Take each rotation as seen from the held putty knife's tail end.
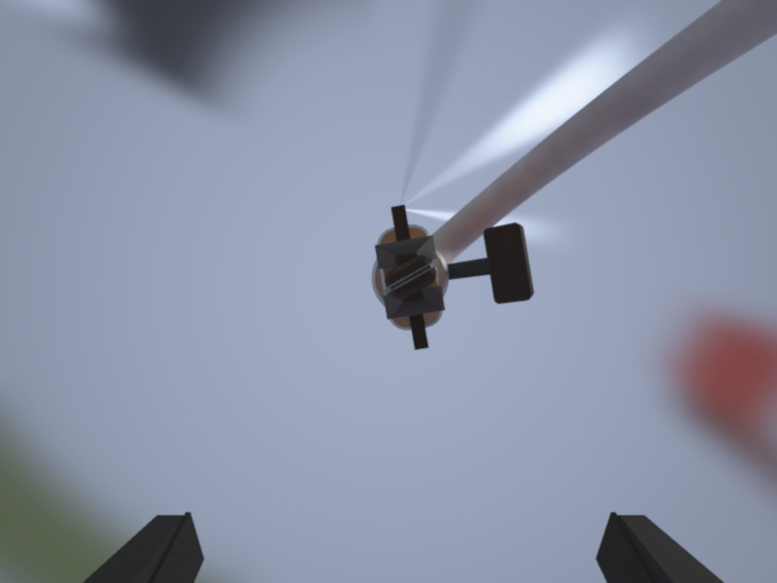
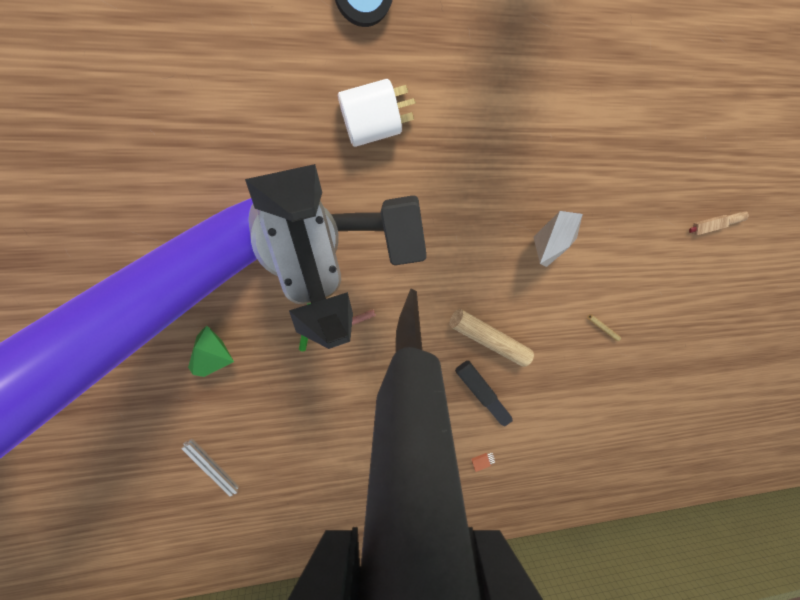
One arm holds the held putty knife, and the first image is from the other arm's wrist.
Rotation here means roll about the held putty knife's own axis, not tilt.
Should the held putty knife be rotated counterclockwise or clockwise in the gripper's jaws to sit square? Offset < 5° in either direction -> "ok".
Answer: Counterclockwise

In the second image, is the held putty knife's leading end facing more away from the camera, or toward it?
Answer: Away
